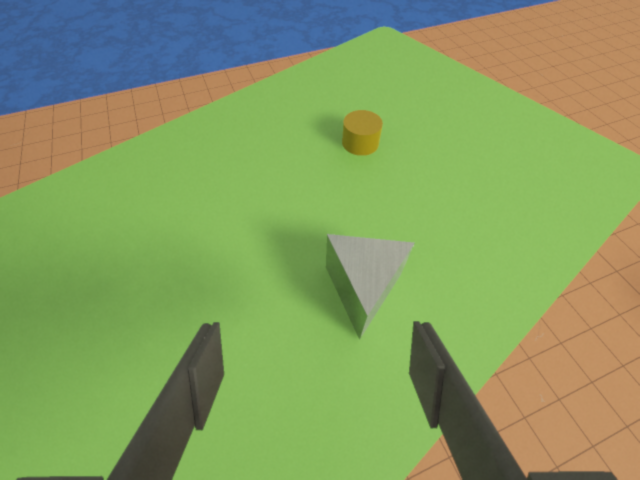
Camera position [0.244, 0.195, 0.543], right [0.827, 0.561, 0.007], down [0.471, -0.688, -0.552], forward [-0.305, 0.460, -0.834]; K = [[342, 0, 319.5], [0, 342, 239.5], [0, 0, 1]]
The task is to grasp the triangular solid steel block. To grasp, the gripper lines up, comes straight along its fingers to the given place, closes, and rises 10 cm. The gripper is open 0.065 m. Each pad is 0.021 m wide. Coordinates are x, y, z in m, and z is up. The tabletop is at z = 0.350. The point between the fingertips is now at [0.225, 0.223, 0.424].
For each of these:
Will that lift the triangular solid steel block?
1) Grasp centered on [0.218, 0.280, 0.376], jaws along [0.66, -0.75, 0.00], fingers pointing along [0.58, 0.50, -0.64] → Yes
